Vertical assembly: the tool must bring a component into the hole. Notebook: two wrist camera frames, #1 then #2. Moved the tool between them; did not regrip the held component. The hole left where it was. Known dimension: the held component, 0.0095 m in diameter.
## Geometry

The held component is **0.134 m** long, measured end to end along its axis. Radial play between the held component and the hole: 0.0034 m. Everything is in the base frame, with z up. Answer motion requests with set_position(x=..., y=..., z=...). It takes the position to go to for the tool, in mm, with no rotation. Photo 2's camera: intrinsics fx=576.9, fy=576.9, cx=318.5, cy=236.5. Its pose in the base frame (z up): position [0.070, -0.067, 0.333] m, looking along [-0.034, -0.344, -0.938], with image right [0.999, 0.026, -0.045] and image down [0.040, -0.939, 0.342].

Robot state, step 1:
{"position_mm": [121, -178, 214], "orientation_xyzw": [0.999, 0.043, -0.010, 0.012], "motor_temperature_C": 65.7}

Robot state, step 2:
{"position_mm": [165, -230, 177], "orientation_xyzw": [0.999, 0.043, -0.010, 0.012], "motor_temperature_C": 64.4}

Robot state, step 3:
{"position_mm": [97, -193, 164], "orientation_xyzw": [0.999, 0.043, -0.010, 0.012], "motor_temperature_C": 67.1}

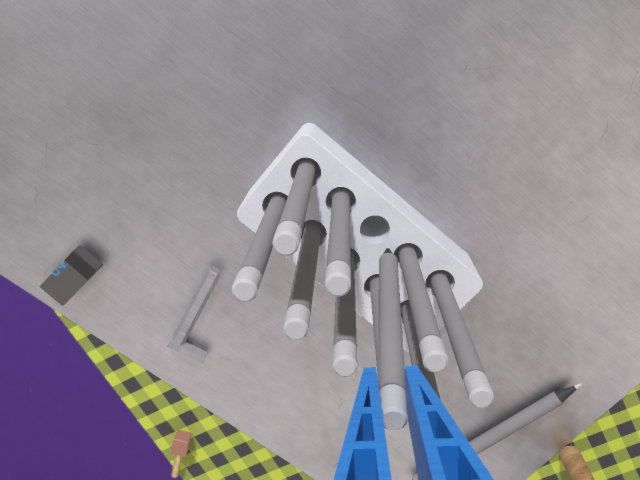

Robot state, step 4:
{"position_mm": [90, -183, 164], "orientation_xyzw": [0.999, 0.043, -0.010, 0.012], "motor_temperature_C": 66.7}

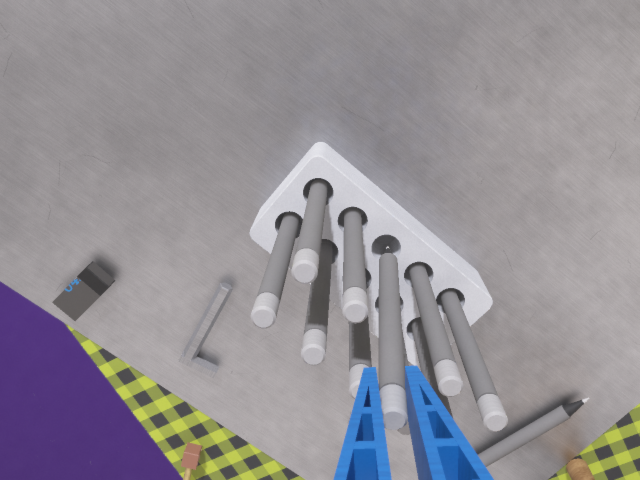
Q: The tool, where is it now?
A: [90, -183, 164]
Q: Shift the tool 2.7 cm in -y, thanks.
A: set_position(x=90, y=-210, z=164)
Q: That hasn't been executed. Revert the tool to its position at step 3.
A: set_position(x=97, y=-193, z=164)
